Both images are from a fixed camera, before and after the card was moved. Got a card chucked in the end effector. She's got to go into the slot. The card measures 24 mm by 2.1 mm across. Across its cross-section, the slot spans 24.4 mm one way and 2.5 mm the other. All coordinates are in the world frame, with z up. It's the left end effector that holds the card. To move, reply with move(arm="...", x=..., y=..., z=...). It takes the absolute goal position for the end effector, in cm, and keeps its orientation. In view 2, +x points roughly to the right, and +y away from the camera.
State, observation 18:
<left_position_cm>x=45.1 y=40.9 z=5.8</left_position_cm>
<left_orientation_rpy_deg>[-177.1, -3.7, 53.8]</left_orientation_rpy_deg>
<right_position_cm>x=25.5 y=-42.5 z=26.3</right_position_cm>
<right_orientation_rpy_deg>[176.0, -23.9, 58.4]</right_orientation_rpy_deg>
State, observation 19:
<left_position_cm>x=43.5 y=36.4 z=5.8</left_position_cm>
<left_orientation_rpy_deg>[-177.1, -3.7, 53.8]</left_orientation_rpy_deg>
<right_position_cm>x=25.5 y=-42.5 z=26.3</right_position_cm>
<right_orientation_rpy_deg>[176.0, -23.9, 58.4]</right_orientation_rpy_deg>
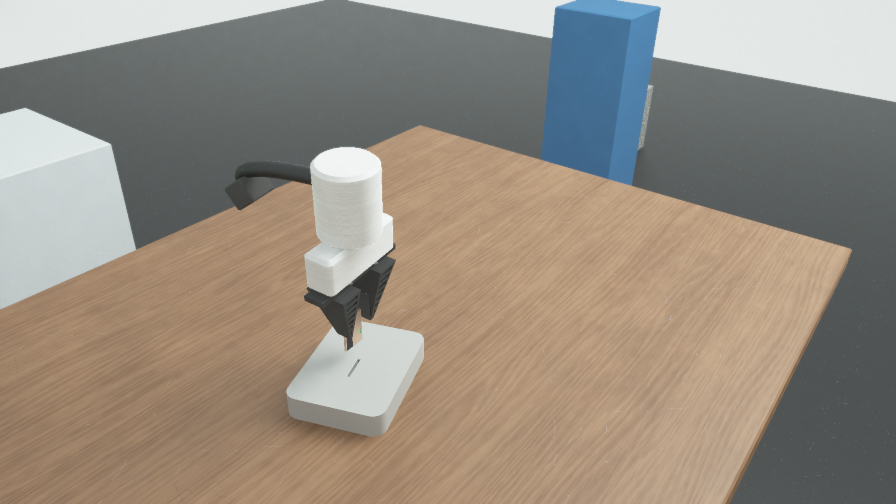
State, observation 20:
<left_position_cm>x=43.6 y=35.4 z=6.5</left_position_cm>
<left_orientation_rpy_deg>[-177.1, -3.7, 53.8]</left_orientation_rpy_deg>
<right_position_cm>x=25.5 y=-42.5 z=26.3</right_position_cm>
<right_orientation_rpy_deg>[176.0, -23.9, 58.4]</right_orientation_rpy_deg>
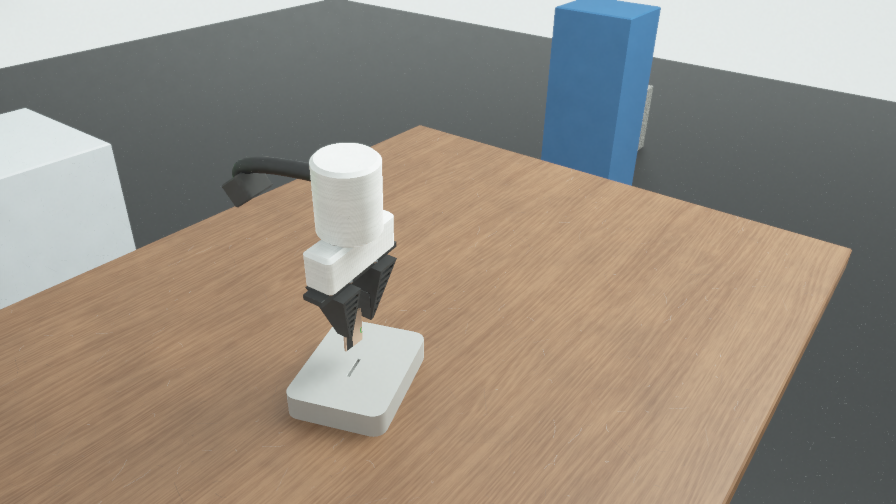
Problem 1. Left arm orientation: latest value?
[-177.1, -3.7, 53.8]

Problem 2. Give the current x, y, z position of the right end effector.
x=25.5 y=-42.5 z=26.3

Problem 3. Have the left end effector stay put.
move(arm="left", x=43.6, y=35.4, z=6.5)
